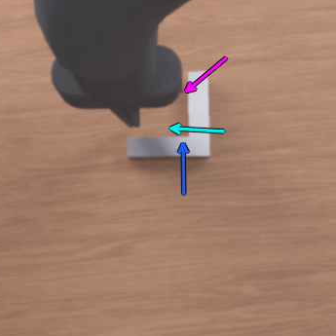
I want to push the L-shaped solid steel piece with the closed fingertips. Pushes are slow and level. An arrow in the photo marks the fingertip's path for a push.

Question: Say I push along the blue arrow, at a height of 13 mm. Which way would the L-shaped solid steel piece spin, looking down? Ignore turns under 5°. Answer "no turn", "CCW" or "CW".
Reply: no turn
